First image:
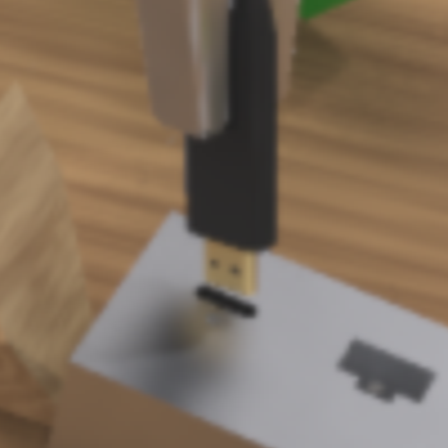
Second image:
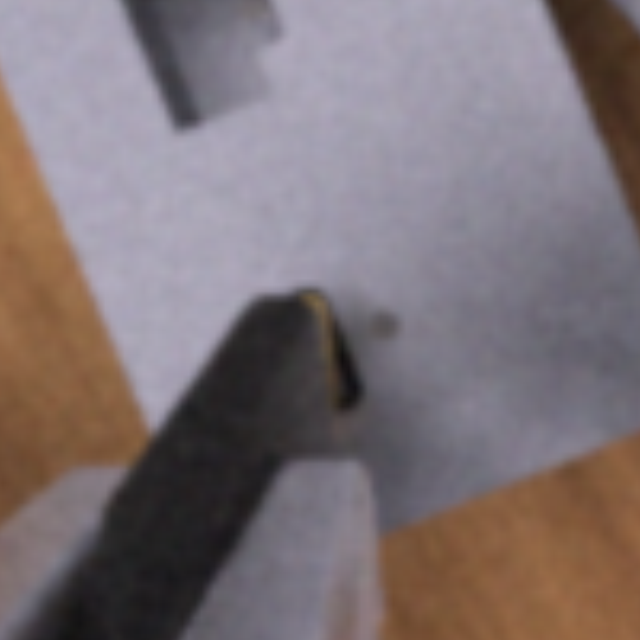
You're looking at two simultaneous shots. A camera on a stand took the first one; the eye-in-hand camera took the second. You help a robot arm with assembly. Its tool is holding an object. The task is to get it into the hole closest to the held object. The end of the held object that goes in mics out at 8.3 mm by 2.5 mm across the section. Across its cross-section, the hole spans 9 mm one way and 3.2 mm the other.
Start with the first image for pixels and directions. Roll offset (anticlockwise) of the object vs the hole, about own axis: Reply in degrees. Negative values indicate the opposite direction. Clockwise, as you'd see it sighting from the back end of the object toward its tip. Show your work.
Across its tip, its midline runs from (207, 279) to (254, 295)
Matched to the hole, that would run from (201, 282) to (260, 291)
So it's rolled about 20° clockwise
Answer: -20
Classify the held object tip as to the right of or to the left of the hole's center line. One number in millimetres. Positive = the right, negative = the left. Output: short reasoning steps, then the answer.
Tip at (230, 287), hole at (226, 301)
Gap along the axis ≈ 2.5 mm
Pushed straight in, it lands at (227, 300)
Its miss has a component of 0.5 px to the right
Scale that way ≈ 7.58 px/mm
Offset = 0.5 / 7.58 = 0.1 mm
Answer: 0.1
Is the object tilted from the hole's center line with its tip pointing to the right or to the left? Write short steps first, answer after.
Tip at (230, 287)
20 mm back along its center line: (230, 147)
If it were straight, that would be at (261, 174)
The difference has a component of 37.1 px to the left
At about 7.71 px/mm, that's 37.1 / 7.71 = 4.8 mm
Its back end leans asin(4.8 / 20) = 14° that way, so its tip points to the right
Answer: Right
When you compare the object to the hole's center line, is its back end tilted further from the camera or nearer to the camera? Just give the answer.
Further
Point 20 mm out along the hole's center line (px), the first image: (256, 189)
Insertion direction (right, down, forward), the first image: [-0.13, 0.75, 0.65]
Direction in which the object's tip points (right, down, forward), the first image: [0.04, 0.92, 0.38]
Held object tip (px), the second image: (314, 352)
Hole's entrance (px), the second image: (323, 350)
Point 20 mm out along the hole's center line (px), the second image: (281, 351)
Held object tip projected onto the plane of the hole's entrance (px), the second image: (319, 351)
